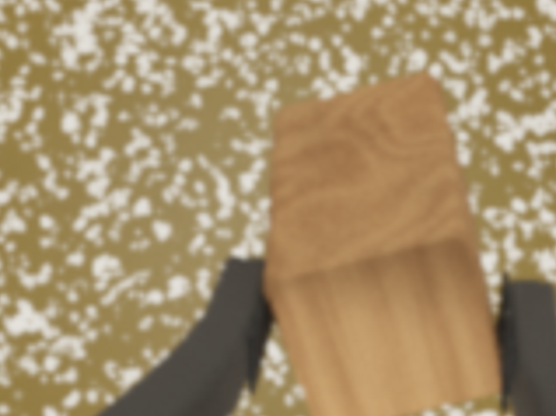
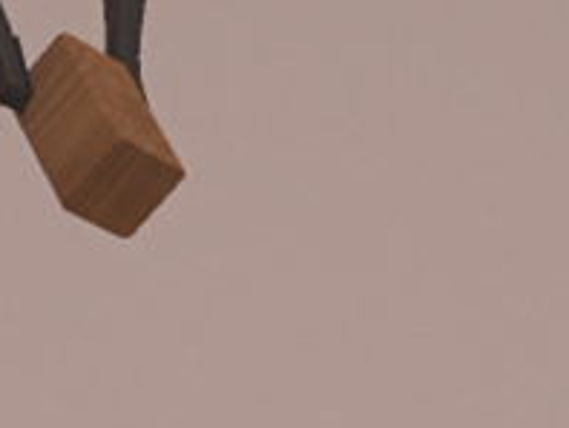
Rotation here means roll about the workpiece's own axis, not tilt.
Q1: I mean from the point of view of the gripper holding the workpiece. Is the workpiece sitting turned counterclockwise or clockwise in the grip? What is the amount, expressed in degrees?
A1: Counterclockwise, 18°

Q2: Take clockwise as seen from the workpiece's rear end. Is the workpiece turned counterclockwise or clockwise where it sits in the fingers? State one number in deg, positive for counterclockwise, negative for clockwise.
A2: 18
